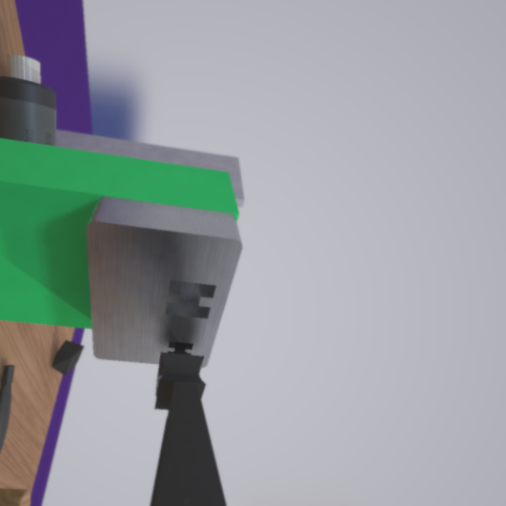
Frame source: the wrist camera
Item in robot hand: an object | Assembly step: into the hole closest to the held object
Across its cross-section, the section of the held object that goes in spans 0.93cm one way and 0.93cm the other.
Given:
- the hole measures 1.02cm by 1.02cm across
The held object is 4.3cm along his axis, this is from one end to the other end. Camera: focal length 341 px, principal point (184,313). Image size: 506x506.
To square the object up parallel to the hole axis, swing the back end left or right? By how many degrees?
0°
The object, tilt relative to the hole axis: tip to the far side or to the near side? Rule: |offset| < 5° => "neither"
neither
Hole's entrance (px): (179,350)
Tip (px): (179,352)
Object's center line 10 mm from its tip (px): (179,371)
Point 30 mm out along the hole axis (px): (179,410)
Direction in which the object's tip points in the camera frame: [0.00, -0.68, 0.73]
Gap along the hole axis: 1.4 mm
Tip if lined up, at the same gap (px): (179,352)
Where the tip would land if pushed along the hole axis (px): (179,350)
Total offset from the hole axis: 0.0 mm
